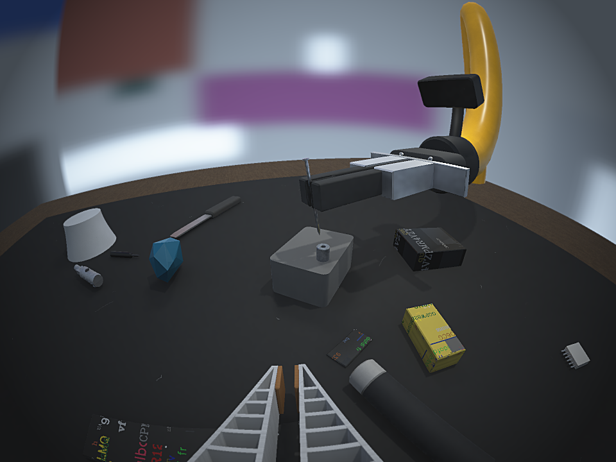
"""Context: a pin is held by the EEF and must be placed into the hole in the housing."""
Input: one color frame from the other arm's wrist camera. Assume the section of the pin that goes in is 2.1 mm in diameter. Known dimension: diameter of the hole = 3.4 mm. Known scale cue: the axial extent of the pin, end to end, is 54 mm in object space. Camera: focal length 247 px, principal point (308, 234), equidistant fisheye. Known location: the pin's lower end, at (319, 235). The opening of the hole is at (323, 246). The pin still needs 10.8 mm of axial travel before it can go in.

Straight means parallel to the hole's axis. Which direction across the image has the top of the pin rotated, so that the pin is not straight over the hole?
Left
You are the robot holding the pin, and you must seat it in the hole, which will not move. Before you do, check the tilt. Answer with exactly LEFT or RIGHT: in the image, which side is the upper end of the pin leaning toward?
LEFT
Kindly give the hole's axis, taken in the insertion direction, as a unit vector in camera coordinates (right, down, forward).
[0.00, 0.90, 0.44]
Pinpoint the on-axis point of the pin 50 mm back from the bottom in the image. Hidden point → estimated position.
(306, 164)
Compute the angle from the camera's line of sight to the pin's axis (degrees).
67°
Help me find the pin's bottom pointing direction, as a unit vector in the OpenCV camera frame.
[0.18, 0.91, 0.38]
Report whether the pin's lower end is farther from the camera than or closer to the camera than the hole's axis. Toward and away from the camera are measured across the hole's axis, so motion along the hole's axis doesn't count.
Closer
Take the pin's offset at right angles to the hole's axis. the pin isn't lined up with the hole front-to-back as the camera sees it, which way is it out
forward, toward the camera
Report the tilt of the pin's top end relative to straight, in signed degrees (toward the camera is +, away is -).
-3°
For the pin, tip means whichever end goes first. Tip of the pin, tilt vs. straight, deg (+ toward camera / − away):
3°
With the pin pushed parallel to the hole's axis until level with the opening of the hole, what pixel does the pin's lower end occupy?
(319, 248)
